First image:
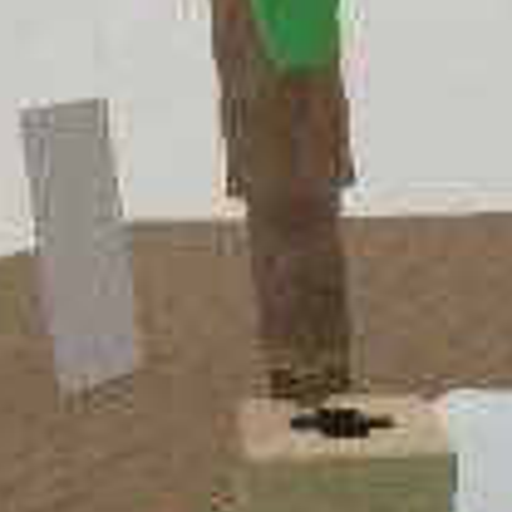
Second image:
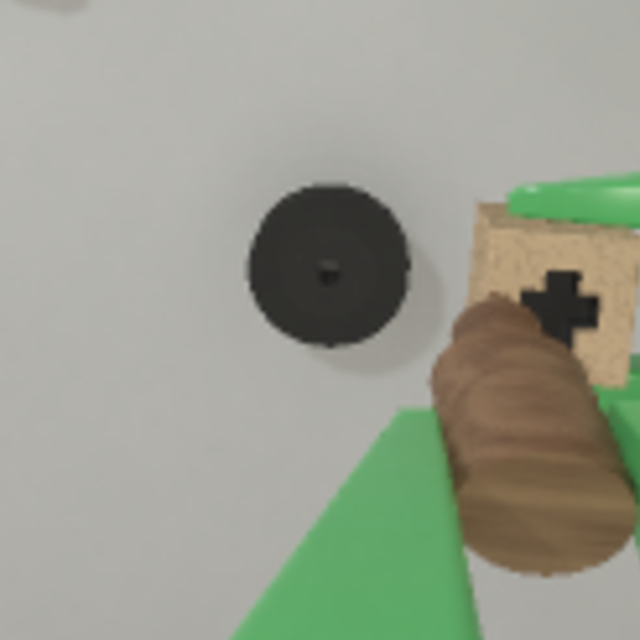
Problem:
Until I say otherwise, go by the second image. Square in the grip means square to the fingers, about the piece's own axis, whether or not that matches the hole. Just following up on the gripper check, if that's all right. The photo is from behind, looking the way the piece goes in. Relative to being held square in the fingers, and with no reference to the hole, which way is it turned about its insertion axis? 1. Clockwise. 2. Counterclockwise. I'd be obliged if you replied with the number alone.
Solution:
1
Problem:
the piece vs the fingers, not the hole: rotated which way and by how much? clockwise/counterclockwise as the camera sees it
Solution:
clockwise, 10°
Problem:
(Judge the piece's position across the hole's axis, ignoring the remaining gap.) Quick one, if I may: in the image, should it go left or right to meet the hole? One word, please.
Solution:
right
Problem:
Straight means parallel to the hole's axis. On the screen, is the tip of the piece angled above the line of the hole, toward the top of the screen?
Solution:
Yes
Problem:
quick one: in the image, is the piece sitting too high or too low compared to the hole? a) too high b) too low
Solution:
b
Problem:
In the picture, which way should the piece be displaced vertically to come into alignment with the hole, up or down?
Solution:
Up
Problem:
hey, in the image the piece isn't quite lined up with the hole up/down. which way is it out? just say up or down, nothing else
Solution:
down
